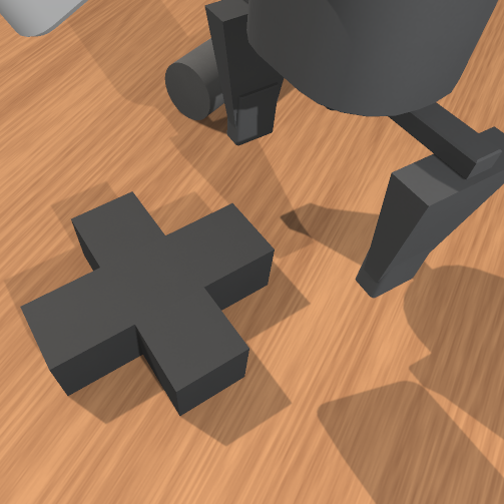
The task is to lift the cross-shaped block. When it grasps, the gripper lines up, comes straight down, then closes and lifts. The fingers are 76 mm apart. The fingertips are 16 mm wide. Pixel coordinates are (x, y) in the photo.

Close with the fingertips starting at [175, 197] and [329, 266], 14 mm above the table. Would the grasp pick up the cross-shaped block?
No
